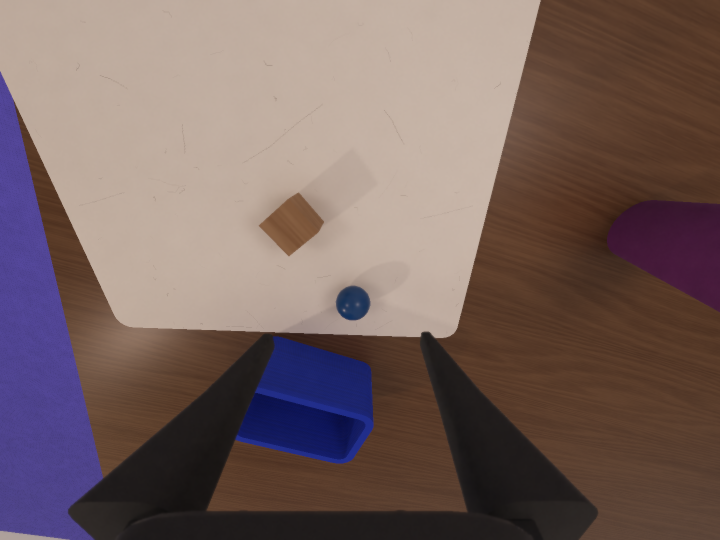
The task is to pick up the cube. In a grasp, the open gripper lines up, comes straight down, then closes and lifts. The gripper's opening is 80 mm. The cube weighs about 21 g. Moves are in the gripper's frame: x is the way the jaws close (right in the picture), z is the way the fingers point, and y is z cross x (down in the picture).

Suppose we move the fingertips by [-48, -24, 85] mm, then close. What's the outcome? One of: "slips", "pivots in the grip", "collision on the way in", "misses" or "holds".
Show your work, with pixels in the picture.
Open fingertips: [243, 247] and [341, 245]
Their height above the table: 28 mm
Way in: clear.
The fingers overlap it by 4 mm from their tips.
They meet a corner or a slope.
That's too steep for friction to hold.
Answer: slips

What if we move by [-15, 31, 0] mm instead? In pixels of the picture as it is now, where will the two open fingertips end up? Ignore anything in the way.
[258, 380] and [391, 379]

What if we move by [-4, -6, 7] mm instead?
[268, 323] and [411, 322]
